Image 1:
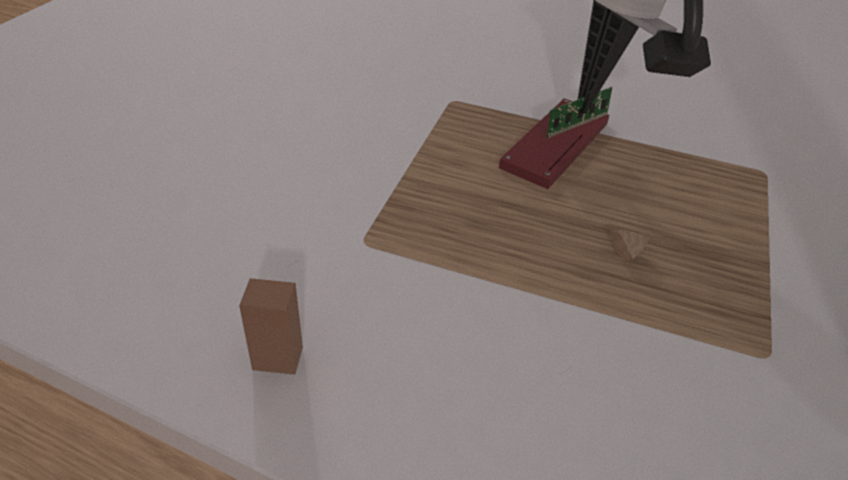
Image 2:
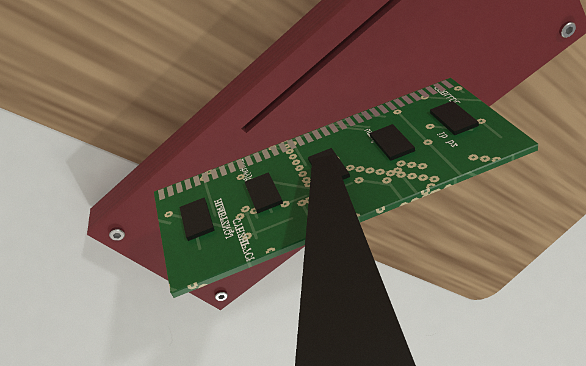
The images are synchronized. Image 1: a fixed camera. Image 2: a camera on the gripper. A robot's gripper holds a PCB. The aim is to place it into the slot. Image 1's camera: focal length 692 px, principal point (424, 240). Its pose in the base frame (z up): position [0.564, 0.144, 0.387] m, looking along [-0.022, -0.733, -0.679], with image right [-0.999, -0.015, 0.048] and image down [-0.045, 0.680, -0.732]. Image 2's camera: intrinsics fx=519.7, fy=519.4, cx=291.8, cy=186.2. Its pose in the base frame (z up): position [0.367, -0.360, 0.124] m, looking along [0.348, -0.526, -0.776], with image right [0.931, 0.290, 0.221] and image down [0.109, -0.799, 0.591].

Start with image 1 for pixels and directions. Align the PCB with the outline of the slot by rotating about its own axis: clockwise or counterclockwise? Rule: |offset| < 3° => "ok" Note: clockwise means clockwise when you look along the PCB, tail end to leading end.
counterclockwise

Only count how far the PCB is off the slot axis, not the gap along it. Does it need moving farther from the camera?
No.

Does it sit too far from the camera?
Yes.

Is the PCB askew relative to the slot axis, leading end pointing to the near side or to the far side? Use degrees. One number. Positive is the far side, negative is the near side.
3

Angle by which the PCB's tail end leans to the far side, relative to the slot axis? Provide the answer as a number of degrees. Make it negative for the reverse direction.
-3

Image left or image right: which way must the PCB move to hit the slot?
Image left

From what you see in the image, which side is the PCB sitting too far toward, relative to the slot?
The right

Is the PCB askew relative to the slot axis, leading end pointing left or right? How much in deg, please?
3° right

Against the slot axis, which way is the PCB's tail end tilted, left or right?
left
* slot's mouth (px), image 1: (566, 151)
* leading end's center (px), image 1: (577, 125)
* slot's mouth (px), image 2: (355, 34)
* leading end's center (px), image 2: (306, 135)
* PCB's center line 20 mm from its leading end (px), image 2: (339, 185)
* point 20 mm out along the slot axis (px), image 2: (386, 69)
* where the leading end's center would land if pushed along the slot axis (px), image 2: (290, 101)
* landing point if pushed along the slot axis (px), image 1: (574, 140)

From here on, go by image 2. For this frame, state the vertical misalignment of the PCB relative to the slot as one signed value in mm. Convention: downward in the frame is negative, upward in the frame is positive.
-15.8 mm

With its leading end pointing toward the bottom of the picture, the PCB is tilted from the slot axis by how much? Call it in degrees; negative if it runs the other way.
1

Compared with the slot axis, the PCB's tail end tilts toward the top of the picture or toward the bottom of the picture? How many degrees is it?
1° up

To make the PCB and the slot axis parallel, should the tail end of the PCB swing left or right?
left

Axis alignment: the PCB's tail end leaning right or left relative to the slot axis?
right
